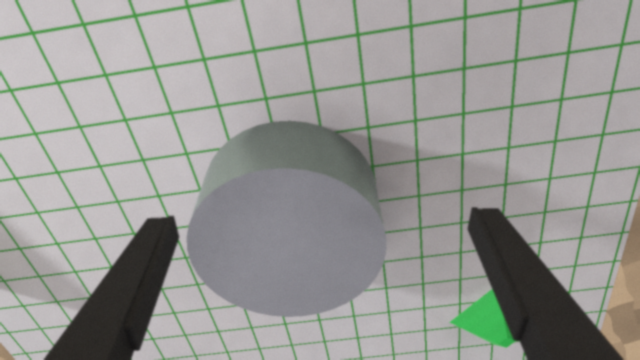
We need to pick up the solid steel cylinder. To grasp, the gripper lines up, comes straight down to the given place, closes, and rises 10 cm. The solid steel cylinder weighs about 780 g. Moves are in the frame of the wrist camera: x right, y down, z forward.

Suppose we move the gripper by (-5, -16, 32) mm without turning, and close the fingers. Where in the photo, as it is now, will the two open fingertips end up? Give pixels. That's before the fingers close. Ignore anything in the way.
(190, 166) and (420, 159)

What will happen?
It slips out as the fingers close.

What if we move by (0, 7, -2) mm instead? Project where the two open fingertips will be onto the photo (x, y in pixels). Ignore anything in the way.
(174, 255) and (471, 247)

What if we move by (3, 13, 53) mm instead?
(228, 248) and (430, 242)

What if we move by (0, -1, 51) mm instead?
(220, 210) and (424, 204)
